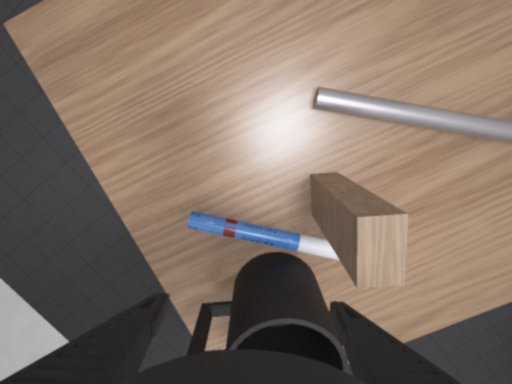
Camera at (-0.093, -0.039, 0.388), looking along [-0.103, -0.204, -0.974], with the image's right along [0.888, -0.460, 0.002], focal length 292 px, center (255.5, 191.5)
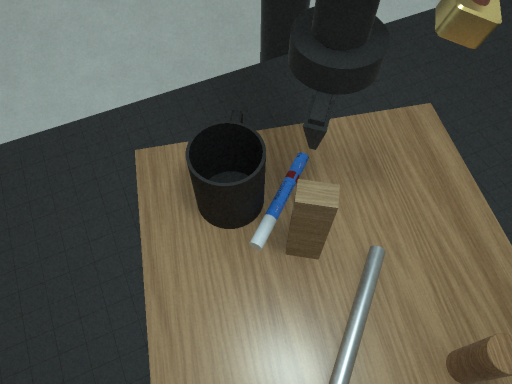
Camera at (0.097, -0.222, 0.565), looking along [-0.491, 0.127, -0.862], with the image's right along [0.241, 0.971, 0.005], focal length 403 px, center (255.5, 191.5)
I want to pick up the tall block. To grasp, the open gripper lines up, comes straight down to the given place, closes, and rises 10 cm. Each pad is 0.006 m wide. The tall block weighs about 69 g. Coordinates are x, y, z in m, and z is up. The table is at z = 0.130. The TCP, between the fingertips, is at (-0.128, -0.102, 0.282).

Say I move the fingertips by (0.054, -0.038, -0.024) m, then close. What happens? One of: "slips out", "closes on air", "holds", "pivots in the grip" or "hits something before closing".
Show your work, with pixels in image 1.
Open fingertips: (315, 287) and (446, 294)
Their height above the table: 0.128 m
Way in: clear.
Between the pads: nothing. They close 0.003 m short of it.
Answer: closes on air

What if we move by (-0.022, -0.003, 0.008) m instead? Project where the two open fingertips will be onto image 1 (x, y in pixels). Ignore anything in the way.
(120, 338) and (287, 346)

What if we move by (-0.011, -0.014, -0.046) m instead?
(188, 279) and (301, 284)

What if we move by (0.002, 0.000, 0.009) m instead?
(168, 310) and (340, 319)

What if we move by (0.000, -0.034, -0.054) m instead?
(223, 291) and (330, 296)
